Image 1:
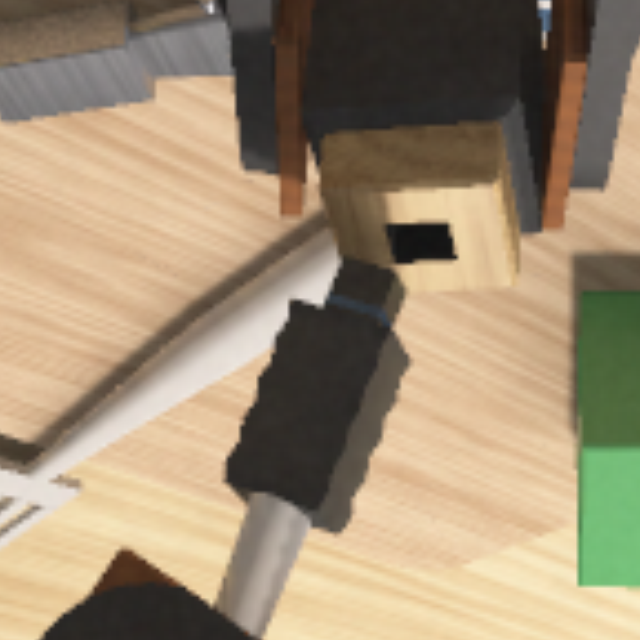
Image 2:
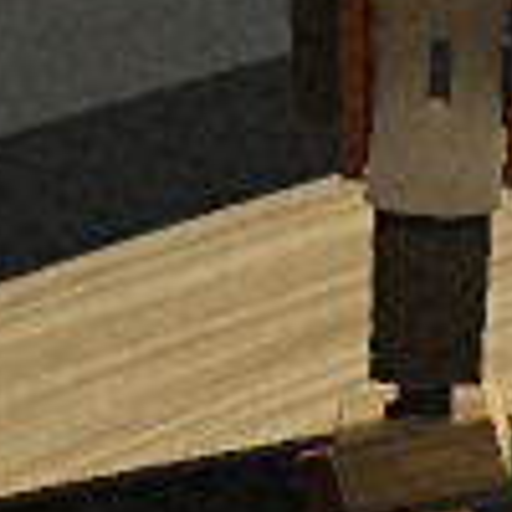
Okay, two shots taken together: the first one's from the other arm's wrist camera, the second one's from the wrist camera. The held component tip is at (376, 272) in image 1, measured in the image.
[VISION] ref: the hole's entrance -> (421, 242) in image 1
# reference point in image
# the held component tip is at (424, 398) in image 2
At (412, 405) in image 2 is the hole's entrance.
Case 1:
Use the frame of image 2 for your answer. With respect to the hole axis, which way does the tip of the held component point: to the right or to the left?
left

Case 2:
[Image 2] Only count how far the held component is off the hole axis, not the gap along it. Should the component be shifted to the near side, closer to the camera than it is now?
No

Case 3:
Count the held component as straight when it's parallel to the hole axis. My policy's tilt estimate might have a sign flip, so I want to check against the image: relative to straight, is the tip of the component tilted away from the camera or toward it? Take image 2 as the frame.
The tip is tilted away from the camera.

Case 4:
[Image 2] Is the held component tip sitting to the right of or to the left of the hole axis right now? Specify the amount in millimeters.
right, 1 mm
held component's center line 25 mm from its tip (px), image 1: (248, 595)
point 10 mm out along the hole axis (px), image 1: (414, 355)
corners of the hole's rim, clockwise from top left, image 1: (383, 224), (449, 220), (457, 260), (394, 264)
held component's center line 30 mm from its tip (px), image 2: (441, 61)
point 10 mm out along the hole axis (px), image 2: (377, 285)
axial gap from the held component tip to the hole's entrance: 1 mm
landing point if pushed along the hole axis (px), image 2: (429, 415)
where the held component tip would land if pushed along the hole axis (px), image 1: (377, 257)

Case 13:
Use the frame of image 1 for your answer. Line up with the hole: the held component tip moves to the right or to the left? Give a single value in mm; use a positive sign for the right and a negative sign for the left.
+3

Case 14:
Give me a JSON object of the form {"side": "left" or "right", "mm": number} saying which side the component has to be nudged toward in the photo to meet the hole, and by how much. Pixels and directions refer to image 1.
{"side": "right", "mm": 3}
